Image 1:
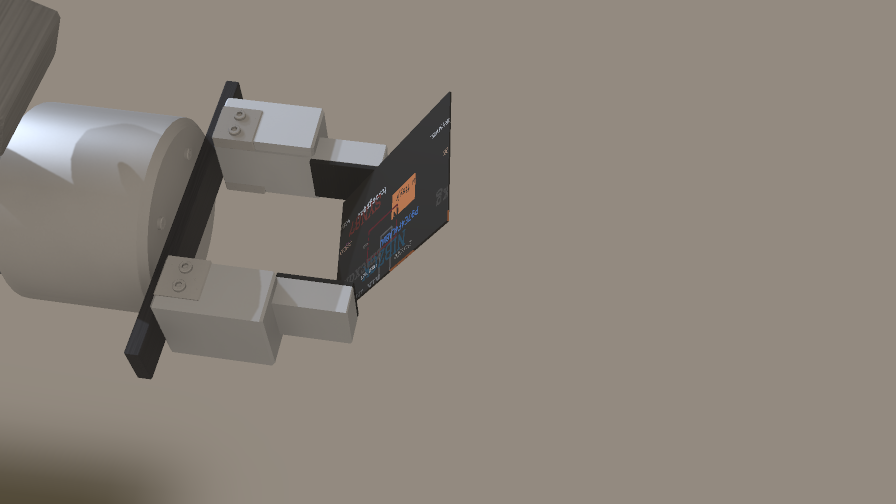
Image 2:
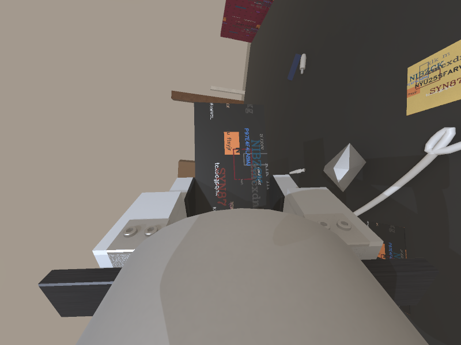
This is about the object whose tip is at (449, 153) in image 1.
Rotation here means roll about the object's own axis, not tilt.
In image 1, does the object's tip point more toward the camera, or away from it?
toward

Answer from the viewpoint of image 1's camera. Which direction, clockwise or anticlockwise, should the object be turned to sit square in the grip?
clockwise

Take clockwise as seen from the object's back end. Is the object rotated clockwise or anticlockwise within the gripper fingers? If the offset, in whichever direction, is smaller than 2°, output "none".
clockwise

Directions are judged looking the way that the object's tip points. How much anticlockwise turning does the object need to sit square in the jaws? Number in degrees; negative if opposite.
+8

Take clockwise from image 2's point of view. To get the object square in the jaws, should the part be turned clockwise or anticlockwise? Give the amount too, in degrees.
8° anticlockwise
